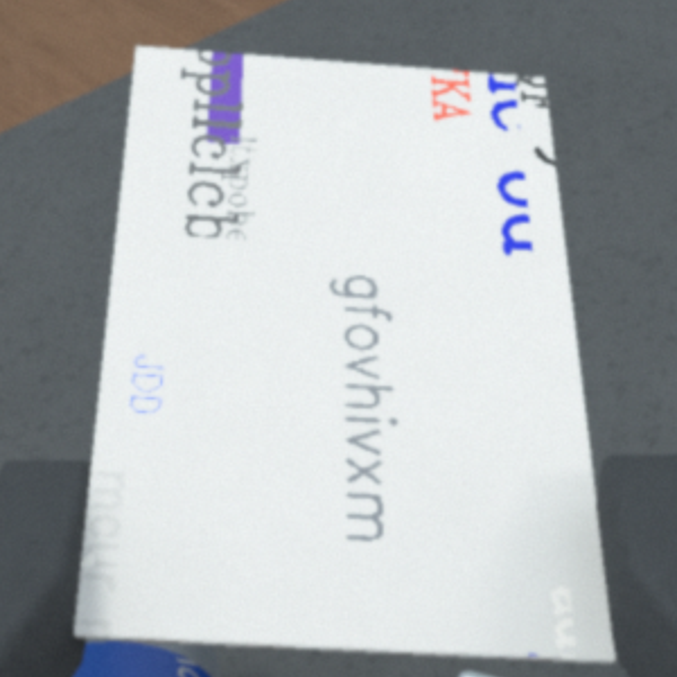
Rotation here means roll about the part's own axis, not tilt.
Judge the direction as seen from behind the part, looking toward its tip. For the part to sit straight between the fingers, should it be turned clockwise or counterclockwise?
Counterclockwise
